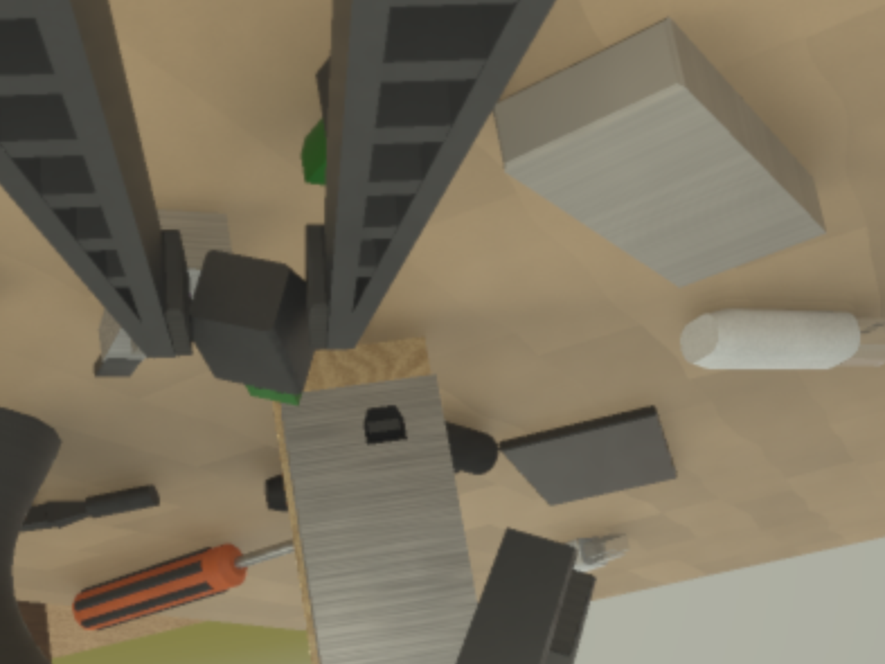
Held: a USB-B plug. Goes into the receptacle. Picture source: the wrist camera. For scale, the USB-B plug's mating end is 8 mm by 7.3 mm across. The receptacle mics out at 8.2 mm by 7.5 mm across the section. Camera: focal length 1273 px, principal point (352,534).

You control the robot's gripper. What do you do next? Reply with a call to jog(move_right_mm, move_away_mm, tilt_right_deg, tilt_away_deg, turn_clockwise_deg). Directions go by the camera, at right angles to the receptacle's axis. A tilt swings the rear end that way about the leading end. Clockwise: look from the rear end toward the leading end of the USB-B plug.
jog(18.9, 10.2, 9, -1, -24)
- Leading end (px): (280,380)
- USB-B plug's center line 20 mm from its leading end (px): (257,329)
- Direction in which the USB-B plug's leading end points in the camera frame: [0.12, 0.25, 0.96]
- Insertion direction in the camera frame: [-0.04, 0.22, 0.98]
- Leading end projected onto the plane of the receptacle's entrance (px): (284,464)
